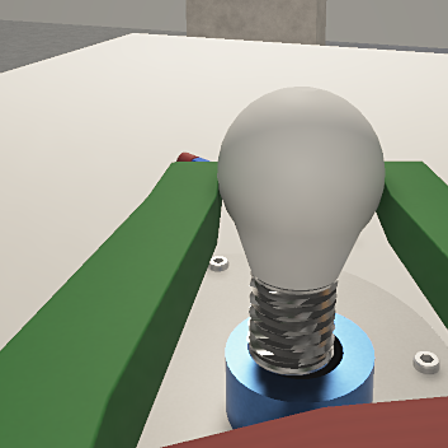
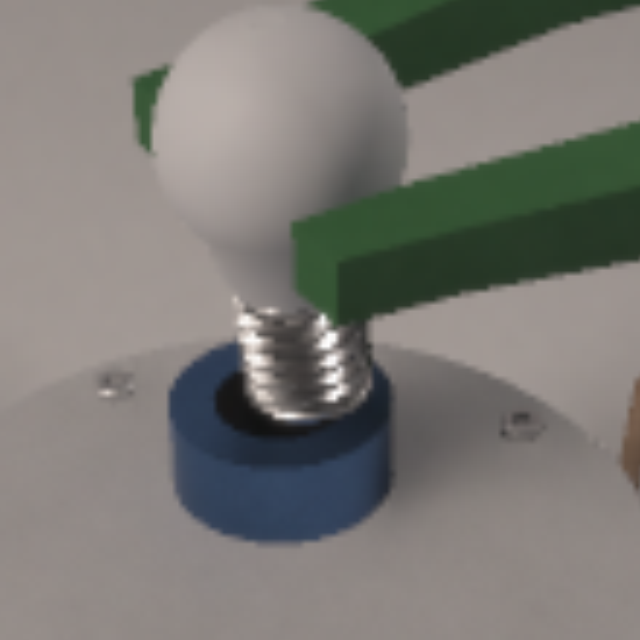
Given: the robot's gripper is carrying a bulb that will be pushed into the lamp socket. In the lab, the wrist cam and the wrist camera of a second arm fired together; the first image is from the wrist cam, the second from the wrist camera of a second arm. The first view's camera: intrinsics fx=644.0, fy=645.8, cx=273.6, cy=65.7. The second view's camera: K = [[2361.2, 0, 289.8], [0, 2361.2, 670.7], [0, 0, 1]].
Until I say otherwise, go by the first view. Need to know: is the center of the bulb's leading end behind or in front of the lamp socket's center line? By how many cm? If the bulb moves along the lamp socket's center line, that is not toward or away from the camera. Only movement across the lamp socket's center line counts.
in front, 0.34 cm
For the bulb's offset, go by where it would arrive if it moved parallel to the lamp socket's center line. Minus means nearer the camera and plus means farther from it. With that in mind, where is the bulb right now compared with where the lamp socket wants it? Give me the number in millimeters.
-3.4 mm
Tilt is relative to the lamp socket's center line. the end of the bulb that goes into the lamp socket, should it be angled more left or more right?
right
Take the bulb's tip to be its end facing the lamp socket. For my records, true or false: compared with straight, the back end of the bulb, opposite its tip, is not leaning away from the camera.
False
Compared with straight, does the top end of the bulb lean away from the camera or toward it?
away
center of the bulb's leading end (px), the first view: (289, 350)
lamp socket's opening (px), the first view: (299, 349)
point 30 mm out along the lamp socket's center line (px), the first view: (302, 208)
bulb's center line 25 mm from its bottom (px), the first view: (297, 227)
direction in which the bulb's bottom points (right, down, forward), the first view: [-0.05, 0.99, 0.16]
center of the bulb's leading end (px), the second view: (310, 386)
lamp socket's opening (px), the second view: (280, 399)
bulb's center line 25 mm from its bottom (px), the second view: (290, 219)
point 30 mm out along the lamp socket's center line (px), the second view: (273, 198)
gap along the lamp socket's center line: 0.21 cm
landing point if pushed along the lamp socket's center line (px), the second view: (310, 399)
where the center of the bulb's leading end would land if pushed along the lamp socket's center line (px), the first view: (289, 359)
